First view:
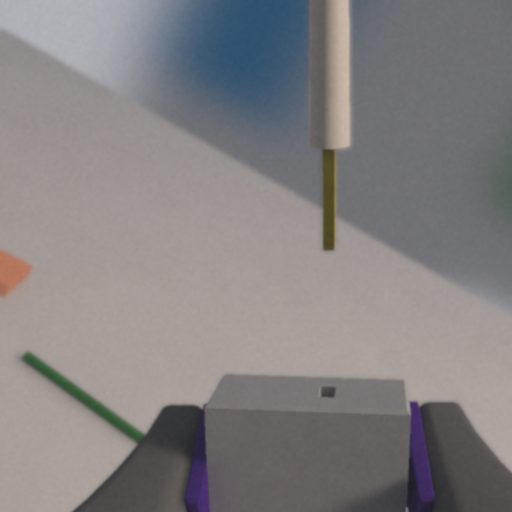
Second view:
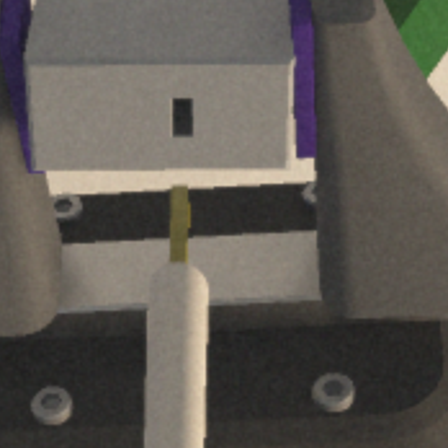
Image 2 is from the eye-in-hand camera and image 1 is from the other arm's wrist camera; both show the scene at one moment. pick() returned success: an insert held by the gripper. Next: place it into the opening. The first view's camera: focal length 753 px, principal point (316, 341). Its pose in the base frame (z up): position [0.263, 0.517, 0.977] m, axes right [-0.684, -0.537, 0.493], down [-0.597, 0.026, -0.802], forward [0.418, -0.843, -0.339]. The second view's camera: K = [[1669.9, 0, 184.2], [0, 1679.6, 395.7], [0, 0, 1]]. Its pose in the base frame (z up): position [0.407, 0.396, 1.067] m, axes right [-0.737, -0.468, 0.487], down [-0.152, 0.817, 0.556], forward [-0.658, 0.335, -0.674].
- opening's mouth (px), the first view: (327, 391)
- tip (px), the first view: (329, 247)
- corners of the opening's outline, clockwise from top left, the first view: (320, 385), (335, 386), (333, 397), (318, 396)
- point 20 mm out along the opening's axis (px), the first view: (328, 246)
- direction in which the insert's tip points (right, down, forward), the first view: [0.01, 0.92, 0.38]
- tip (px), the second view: (180, 201)
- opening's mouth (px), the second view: (182, 117)
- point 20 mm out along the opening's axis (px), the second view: (180, 219)
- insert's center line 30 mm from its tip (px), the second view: (174, 427)
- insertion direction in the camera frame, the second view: [0.01, -0.59, 0.80]
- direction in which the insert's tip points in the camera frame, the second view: [0.01, -0.67, 0.74]
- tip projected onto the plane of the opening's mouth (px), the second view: (182, 103)
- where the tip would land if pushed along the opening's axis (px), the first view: (327, 387)
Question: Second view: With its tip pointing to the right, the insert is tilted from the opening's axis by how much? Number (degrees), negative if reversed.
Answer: 0
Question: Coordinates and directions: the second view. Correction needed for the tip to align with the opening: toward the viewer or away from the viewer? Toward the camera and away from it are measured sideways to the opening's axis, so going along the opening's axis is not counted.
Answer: away
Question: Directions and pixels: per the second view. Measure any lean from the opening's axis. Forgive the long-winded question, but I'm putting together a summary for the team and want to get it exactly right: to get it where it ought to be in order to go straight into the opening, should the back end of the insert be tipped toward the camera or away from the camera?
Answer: Toward
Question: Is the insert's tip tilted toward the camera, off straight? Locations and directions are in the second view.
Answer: Yes.
